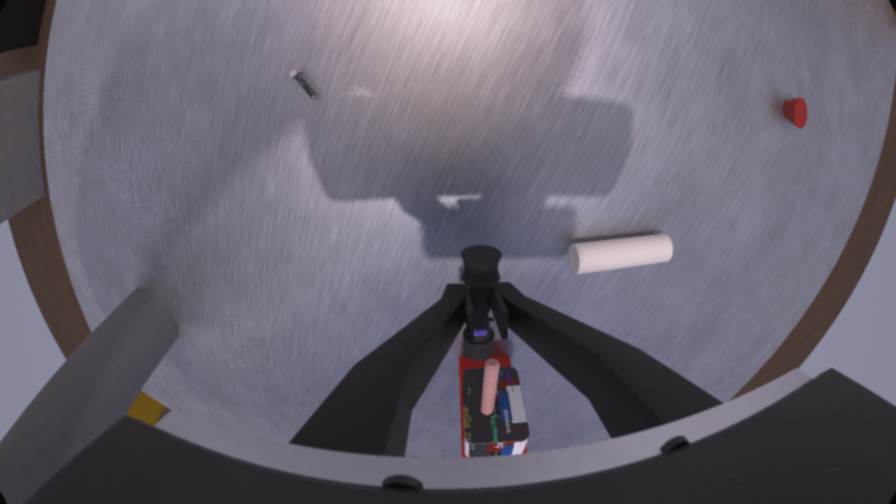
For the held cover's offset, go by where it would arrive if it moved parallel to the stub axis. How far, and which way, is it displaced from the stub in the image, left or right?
7.3 mm left
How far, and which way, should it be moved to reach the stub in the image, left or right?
7.3 mm right
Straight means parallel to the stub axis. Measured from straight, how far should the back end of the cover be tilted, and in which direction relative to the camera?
2°, toward the camera
